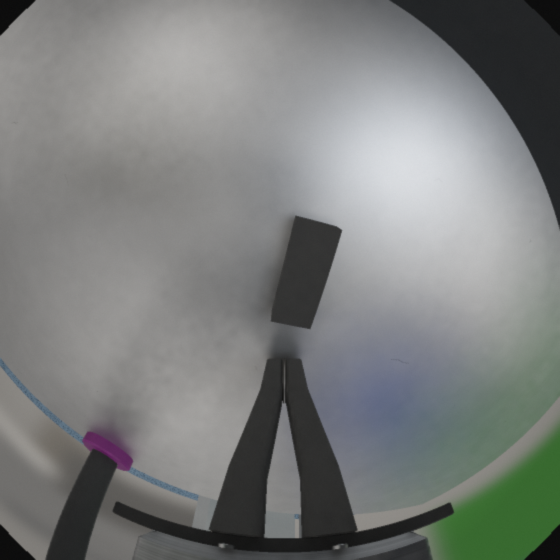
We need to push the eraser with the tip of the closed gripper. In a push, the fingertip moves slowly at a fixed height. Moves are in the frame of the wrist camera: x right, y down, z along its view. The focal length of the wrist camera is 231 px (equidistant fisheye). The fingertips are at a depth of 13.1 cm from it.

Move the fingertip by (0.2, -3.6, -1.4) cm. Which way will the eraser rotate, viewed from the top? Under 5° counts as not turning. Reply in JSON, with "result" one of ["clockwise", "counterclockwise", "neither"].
{"result": "neither"}

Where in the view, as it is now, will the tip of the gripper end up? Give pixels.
(288, 314)

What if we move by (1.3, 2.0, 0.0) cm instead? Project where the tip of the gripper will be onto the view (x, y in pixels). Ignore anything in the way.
(304, 397)

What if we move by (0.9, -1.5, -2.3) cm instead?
(303, 358)
